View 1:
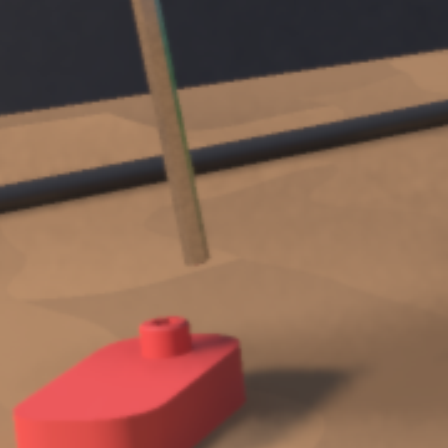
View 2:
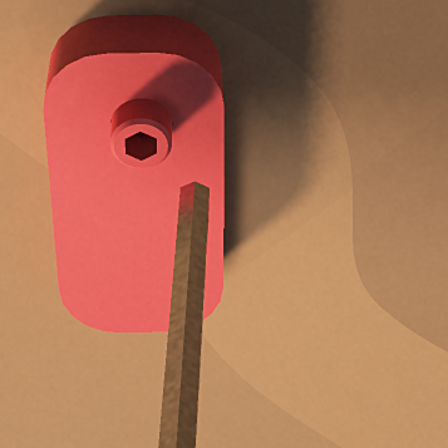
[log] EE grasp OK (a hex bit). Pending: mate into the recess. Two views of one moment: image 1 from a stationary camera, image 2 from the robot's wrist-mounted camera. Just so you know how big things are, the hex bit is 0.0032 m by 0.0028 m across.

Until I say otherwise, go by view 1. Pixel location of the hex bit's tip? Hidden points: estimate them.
(197, 262)
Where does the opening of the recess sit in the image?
(164, 321)
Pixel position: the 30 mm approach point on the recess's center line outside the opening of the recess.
(138, 82)
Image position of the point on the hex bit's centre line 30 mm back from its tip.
(150, 23)
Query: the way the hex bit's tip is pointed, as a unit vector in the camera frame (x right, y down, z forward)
[0.16, 0.96, 0.23]
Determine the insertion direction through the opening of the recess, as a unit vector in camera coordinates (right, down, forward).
[0.08, 0.98, 0.18]
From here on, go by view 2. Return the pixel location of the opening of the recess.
(140, 146)
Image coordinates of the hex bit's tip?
(195, 192)
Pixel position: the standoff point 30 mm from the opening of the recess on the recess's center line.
(134, 373)
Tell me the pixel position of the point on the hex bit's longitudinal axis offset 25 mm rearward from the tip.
(180, 410)
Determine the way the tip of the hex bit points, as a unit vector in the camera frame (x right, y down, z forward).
[0.05, -0.56, 0.83]
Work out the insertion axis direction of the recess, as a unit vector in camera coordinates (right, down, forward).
[-0.02, -0.51, 0.86]
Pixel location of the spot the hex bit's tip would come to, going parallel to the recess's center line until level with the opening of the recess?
(193, 145)
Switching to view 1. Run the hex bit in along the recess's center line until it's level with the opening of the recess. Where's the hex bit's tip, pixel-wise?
(204, 321)
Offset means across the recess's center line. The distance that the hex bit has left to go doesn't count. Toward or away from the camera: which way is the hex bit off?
Toward the camera
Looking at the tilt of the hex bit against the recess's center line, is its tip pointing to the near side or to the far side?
Far side
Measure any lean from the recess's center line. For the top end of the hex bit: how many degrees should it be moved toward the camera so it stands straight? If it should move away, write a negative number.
-2°
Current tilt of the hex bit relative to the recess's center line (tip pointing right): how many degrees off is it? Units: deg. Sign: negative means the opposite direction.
5
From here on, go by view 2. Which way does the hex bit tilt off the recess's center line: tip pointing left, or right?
Right
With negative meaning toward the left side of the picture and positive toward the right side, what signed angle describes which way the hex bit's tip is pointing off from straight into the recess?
+4°
